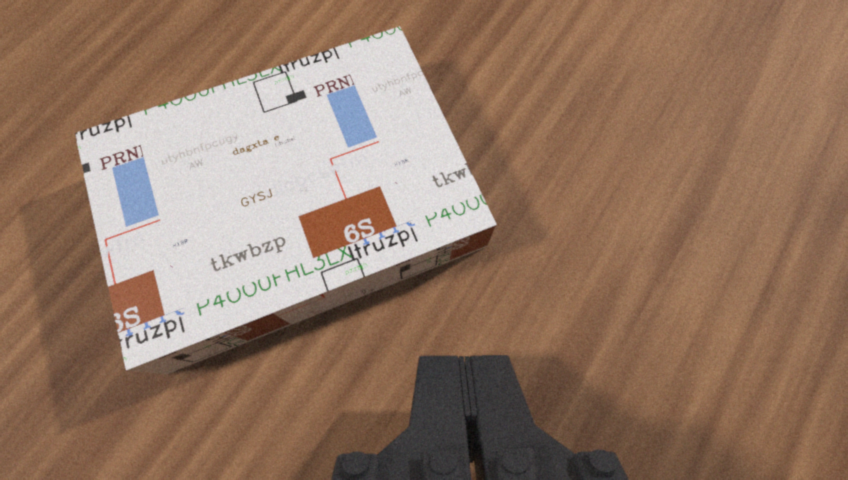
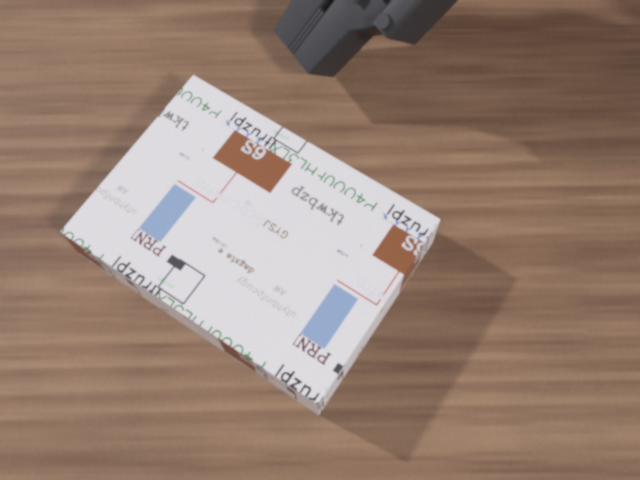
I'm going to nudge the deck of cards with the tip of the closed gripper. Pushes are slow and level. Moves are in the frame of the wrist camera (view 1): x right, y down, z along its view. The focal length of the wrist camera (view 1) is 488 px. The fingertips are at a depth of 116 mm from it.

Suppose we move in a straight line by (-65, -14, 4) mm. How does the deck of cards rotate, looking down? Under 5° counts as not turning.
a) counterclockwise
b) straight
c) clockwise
c

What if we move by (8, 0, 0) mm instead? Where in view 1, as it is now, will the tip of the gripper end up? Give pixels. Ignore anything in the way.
(497, 379)

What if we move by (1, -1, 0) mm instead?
(466, 374)
